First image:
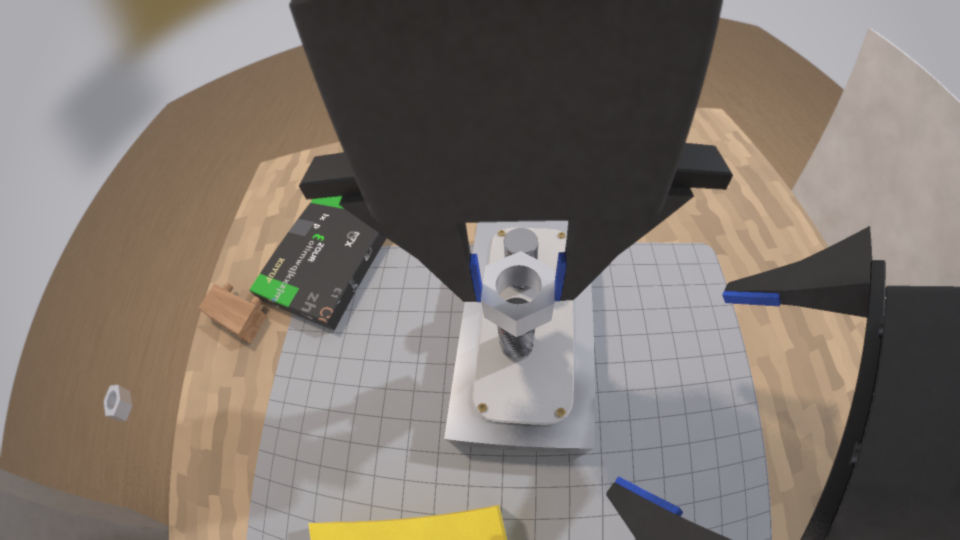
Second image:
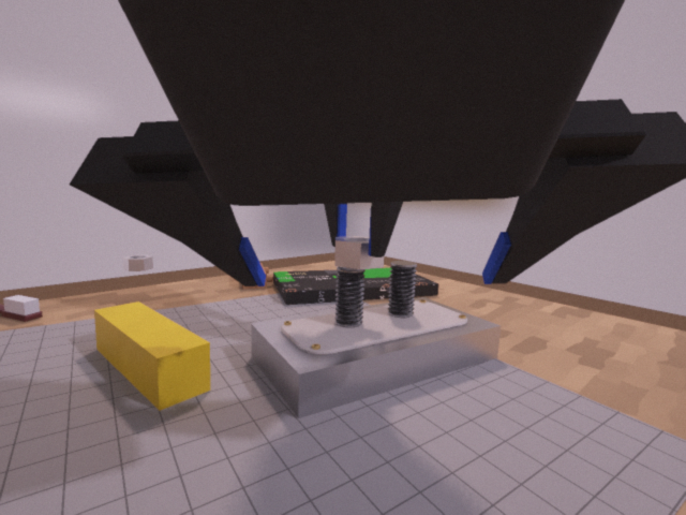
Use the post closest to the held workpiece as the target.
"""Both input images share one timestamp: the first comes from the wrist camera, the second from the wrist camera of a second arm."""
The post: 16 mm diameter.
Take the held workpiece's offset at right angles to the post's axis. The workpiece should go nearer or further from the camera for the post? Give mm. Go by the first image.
Nearer, 4.0 mm.
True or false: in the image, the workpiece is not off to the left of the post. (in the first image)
True
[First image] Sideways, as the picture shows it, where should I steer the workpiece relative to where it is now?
Further left
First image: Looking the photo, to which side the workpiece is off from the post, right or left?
Right
